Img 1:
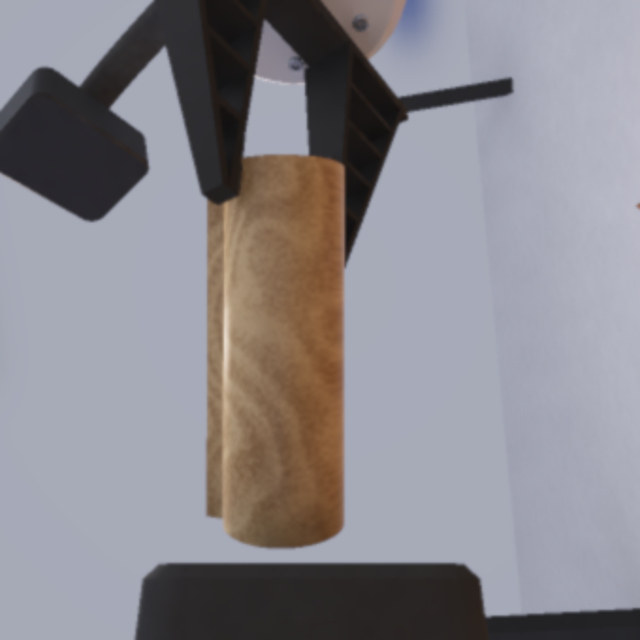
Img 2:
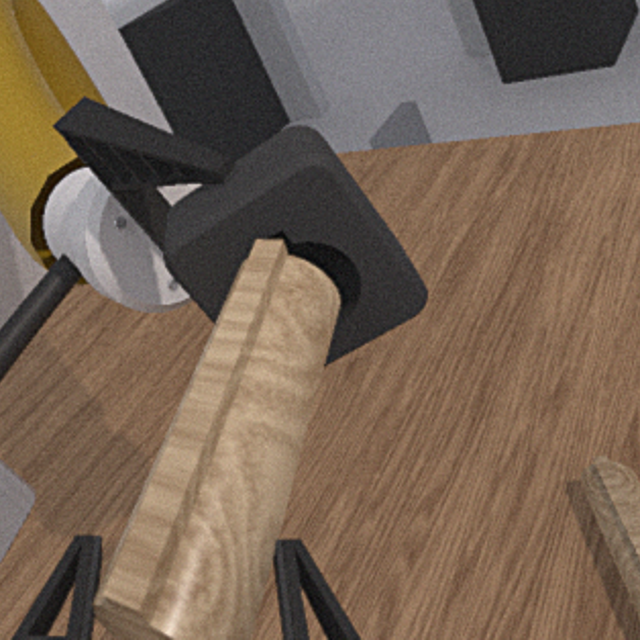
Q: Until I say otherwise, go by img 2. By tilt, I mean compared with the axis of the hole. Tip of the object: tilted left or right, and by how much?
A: Right by 26.0°
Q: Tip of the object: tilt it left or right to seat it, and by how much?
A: Left by 26.0°
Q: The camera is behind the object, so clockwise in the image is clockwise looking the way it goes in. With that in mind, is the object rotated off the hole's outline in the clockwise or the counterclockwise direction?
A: It's rotated off in the clockwise direction.
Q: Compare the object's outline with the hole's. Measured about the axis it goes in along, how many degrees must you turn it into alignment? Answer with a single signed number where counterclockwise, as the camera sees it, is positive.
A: +19.9 degrees
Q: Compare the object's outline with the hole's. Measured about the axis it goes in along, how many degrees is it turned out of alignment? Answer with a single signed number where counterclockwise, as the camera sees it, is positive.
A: -19.9 degrees
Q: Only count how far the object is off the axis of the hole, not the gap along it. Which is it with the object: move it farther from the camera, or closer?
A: Move it farther from the camera, 7.7 mm.
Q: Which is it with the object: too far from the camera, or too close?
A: Too close to the camera, 7.7 mm.
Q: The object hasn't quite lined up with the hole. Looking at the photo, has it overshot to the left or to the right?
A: It has overshot to the left.
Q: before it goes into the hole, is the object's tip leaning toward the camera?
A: yes
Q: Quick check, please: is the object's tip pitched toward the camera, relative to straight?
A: Yes
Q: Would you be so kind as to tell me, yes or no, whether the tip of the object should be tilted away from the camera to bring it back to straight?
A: Yes
